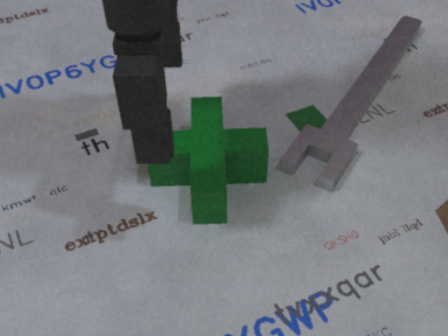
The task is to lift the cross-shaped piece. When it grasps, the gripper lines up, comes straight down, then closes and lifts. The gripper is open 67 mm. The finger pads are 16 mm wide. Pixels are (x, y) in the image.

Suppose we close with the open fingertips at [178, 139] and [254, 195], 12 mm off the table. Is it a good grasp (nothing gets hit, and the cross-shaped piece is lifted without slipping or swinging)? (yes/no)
yes
